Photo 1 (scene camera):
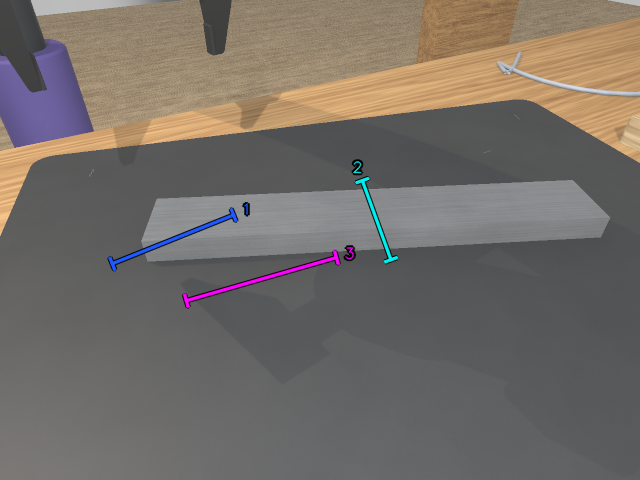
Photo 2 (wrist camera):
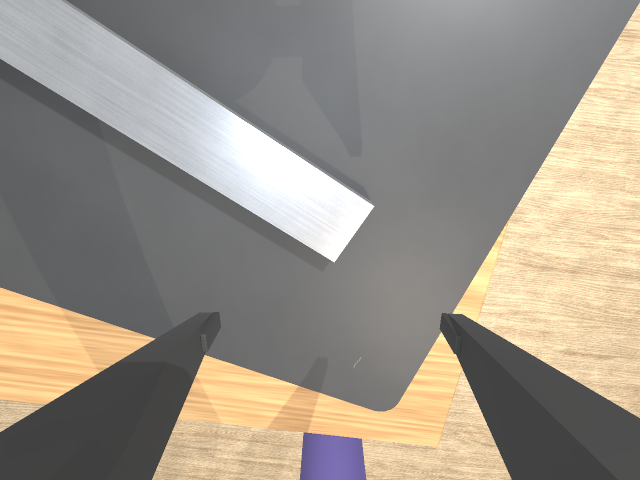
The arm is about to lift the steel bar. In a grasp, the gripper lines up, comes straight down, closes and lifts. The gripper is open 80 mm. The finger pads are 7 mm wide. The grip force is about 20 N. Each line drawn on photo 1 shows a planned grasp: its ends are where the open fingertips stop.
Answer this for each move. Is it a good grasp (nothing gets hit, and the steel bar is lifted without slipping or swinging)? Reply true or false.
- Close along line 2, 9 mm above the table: true
